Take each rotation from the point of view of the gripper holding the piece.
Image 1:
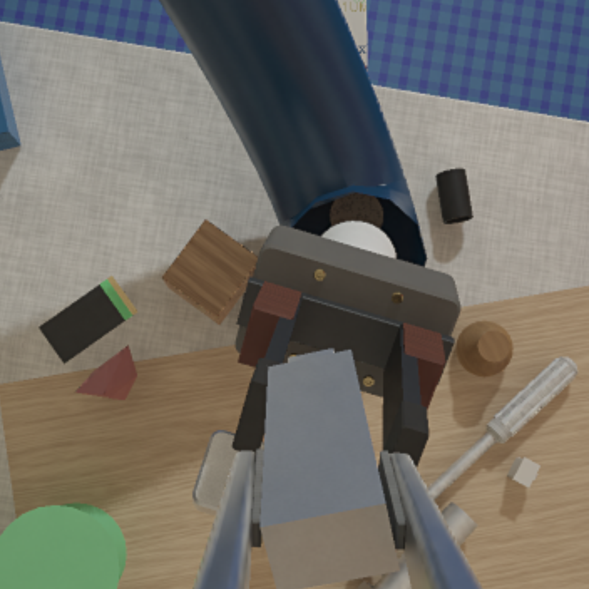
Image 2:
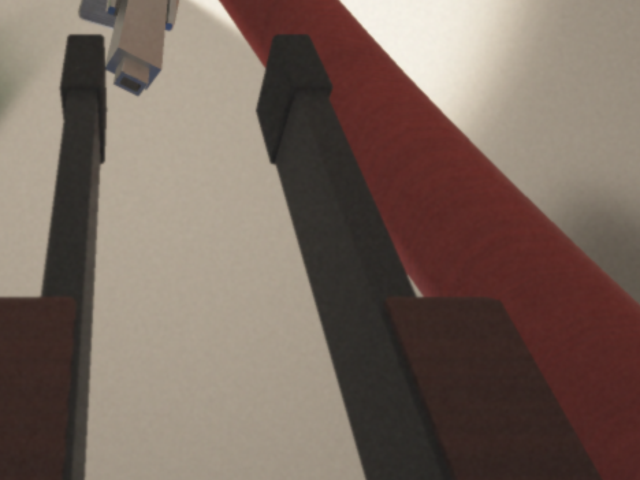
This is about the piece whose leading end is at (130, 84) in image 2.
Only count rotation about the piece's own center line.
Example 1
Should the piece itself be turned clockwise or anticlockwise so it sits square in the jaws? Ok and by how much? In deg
Clockwise, 13°

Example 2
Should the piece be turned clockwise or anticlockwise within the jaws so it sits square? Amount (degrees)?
Clockwise, 13°
